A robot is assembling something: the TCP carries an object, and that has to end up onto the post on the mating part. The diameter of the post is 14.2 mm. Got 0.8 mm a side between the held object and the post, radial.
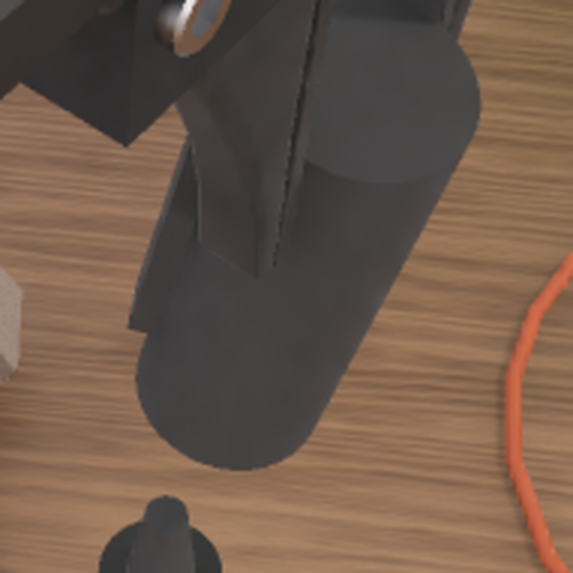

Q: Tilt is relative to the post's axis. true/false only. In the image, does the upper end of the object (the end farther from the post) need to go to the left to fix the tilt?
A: true
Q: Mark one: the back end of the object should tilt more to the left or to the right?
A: left
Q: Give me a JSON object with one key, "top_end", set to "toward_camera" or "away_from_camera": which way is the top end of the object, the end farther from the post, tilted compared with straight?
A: {"top_end": "toward_camera"}
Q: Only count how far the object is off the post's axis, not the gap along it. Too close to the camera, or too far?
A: Too far.
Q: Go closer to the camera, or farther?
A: Closer.
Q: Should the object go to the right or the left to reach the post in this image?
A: The left
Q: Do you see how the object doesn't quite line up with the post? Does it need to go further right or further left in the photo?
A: It needs to go further left.
